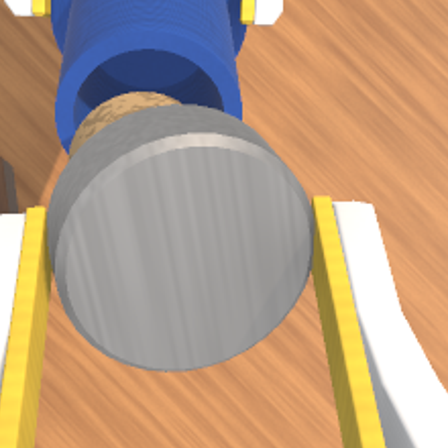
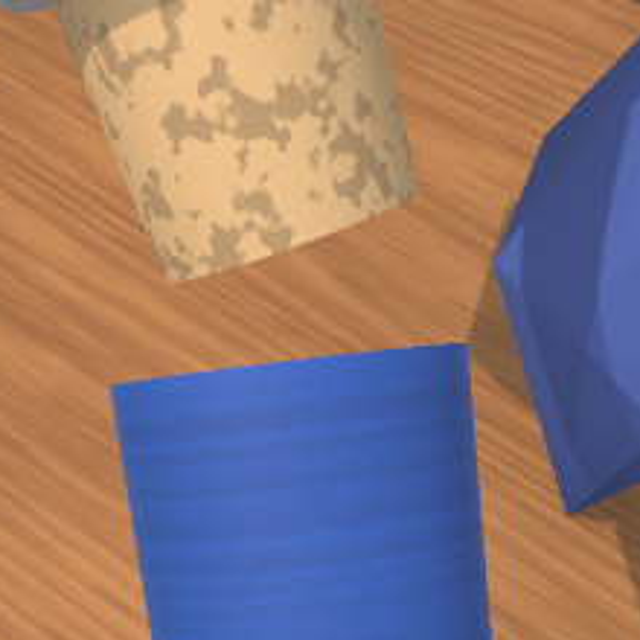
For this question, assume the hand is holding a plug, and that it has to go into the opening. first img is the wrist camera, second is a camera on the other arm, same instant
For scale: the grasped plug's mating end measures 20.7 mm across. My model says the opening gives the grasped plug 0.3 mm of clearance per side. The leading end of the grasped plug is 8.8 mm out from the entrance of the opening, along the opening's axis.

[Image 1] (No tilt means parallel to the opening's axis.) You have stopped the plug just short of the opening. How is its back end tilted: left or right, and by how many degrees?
Right, 11°
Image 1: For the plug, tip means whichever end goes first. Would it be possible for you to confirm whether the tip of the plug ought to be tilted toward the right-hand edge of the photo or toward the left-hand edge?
It ought to be tilted toward the right-hand edge.
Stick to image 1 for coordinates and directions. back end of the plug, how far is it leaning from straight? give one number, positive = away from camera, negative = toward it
-11°
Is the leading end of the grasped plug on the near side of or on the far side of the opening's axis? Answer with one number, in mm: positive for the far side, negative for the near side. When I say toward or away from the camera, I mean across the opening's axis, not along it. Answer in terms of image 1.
+1.4
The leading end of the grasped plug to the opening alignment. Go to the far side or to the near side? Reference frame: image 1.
near side
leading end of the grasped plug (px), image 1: (139, 161)
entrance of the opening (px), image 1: (149, 119)
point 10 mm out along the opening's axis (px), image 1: (148, 157)
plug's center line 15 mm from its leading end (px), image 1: (162, 207)
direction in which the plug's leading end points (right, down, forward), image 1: [-0.23, -0.50, 0.84]
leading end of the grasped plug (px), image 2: (291, 235)
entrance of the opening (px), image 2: (288, 365)
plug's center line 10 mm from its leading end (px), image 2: (243, 84)
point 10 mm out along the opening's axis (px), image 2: (270, 217)
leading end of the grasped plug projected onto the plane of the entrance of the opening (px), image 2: (306, 363)
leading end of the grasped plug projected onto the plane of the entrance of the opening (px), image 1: (140, 127)
